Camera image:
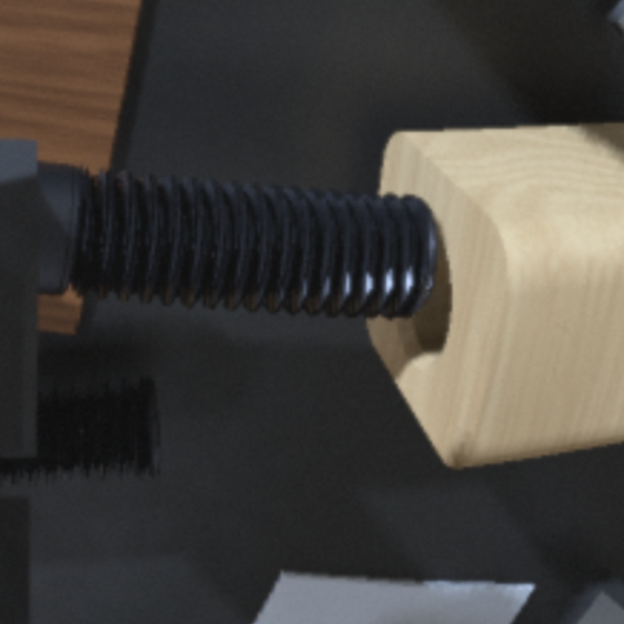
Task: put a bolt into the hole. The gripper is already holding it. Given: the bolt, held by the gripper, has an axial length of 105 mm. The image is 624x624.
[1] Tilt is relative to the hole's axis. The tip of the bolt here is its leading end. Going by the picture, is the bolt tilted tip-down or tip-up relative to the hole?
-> tip-down
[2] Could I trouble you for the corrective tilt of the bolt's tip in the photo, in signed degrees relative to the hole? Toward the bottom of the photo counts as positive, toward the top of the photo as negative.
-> -5.6°
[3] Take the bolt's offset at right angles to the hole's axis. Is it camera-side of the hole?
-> Yes.
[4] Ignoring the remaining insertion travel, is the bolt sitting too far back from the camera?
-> No.
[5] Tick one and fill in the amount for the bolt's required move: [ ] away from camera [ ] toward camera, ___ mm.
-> Away from camera, 5.1 mm
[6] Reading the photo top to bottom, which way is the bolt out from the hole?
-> Toward the top
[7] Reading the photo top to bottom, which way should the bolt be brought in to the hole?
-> Toward the bottom
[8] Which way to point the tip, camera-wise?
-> Toward the camera.
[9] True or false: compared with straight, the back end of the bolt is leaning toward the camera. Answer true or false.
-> true
